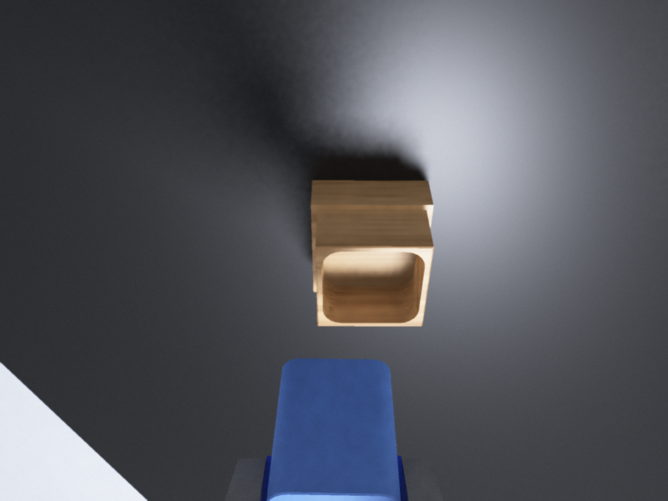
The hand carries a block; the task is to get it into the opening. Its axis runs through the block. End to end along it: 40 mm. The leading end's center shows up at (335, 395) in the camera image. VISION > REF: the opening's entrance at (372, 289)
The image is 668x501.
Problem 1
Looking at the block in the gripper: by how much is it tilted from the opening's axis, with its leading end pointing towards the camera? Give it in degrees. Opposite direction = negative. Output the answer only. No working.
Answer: -6

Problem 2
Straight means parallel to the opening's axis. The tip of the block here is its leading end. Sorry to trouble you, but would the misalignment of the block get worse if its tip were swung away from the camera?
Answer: Yes

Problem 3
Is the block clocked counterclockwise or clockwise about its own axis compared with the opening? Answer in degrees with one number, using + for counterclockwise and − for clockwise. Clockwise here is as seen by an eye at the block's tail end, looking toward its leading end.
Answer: 0

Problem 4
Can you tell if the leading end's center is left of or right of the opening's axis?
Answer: Left

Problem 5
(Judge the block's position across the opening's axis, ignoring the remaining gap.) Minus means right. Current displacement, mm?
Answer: 12 mm

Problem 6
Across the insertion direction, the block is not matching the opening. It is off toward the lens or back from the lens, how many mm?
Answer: Back from the lens, 6 mm.
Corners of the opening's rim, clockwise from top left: (321, 251), (427, 252), (417, 323), (322, 323)
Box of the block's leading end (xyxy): [281, 357, 391, 429]
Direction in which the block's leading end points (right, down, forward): [0.02, -0.57, 0.82]
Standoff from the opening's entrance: 36 mm
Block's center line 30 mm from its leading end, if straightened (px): (335, 498)
